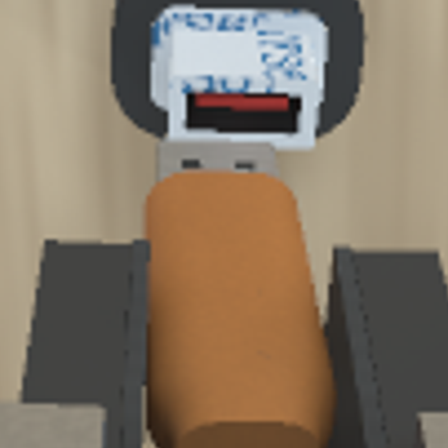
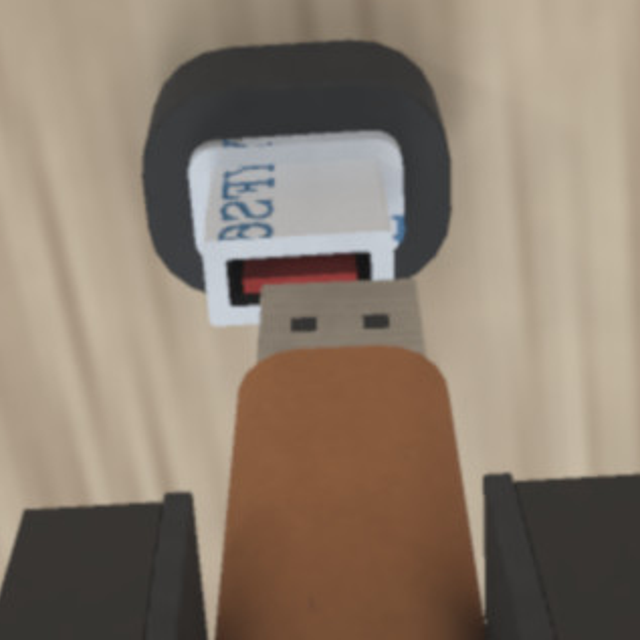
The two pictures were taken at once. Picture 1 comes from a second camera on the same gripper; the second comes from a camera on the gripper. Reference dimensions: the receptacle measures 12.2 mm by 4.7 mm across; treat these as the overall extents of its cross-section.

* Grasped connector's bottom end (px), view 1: (213, 158)
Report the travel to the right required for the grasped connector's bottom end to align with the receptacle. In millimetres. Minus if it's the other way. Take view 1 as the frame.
3.4
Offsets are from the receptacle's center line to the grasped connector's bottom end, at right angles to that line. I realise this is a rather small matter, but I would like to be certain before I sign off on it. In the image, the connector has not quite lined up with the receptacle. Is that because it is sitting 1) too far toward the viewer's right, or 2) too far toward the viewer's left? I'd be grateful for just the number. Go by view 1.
2
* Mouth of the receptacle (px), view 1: (243, 112)
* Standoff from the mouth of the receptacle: 7.1 mm
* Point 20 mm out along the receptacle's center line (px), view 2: (304, 439)
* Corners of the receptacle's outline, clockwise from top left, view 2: (224, 259), (371, 250), (373, 298), (229, 307)
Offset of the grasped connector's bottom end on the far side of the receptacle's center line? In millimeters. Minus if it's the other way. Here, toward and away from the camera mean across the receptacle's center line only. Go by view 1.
1.6
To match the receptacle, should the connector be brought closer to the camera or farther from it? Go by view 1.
Closer
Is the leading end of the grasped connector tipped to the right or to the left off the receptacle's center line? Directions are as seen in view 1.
Left
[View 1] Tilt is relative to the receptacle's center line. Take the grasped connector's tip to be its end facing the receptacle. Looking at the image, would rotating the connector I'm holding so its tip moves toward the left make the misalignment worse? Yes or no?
Yes
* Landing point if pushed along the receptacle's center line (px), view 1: (212, 129)
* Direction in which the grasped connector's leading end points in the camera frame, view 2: [0.02, -0.37, 0.93]
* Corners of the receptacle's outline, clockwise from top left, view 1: (186, 90), (301, 94), (298, 134), (184, 130)
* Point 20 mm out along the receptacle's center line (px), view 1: (251, 202)
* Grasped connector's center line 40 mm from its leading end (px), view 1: (238, 387)
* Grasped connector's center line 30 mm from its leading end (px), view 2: (349, 615)
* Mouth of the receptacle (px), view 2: (299, 279)
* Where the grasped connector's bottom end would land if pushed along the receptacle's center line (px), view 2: (336, 256)
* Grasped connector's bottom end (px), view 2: (340, 304)
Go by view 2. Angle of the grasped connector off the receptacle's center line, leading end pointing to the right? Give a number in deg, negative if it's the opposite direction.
2
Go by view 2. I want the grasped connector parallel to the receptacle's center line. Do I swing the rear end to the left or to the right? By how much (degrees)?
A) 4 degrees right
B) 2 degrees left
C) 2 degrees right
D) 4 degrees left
C
